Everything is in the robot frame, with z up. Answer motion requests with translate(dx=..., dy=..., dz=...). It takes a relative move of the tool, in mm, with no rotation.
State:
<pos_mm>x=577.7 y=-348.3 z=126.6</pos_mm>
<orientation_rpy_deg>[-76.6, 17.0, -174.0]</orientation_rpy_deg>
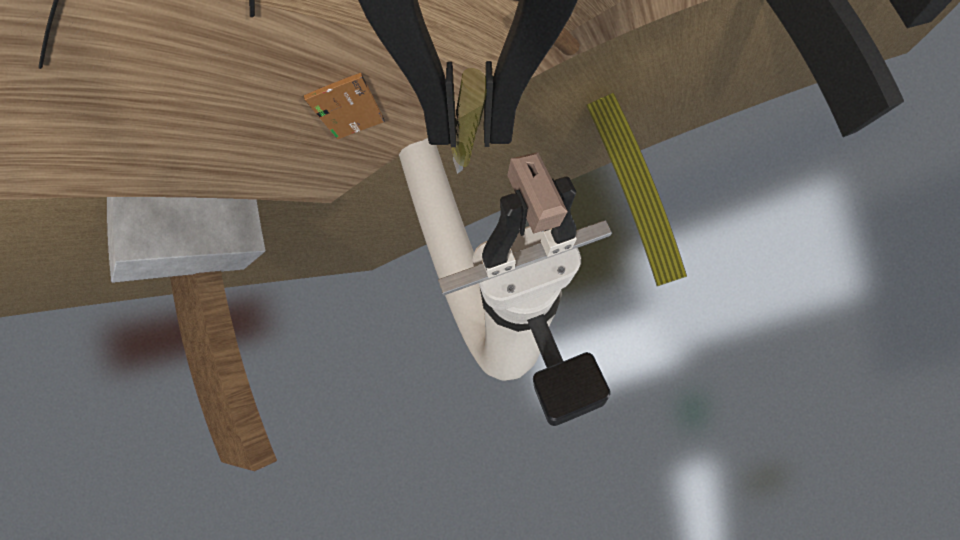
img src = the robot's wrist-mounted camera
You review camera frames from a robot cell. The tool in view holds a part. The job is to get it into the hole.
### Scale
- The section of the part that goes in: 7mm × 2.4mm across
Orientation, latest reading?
[-76.6, 17.0, -174.0]
